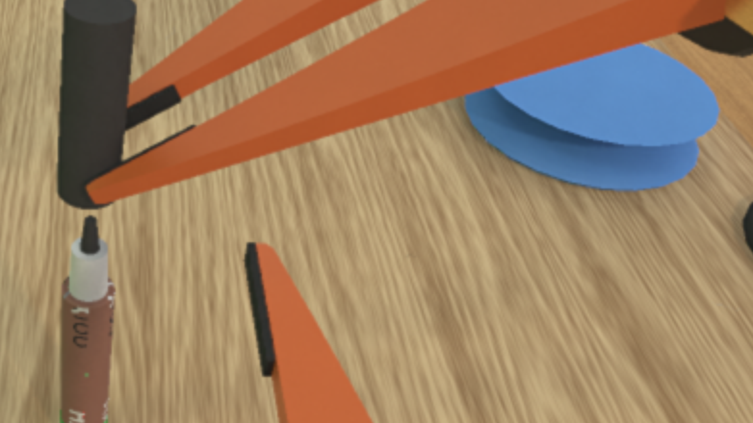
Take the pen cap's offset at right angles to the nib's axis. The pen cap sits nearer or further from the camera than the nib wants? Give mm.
Nearer, 5.2 mm.

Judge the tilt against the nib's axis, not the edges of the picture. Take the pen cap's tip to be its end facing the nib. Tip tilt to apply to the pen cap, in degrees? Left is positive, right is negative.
-2°

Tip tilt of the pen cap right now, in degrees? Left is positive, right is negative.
+2°

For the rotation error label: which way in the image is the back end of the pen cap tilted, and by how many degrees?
Right, 2°

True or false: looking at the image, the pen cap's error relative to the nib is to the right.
False

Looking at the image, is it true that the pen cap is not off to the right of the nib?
Yes

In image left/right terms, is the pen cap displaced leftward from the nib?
Yes
